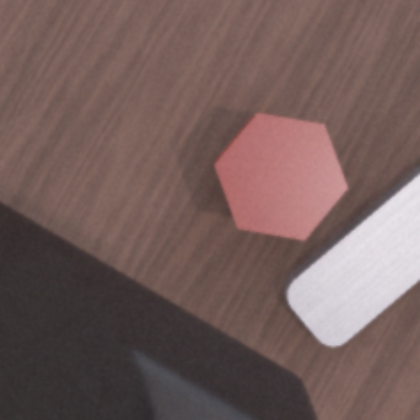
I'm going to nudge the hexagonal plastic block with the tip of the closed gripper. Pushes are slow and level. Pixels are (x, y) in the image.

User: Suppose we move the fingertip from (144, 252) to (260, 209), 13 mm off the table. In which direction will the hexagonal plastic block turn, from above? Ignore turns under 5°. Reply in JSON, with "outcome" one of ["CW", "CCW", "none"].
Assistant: {"outcome": "CCW"}

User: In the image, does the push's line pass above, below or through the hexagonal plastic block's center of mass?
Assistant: Below it

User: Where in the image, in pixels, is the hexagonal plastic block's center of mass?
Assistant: (275, 173)
